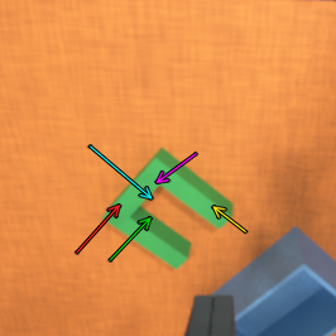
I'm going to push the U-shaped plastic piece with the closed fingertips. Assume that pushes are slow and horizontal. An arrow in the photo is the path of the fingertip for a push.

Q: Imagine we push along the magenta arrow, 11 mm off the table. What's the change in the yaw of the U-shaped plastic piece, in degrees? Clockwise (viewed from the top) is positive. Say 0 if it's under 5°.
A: -19
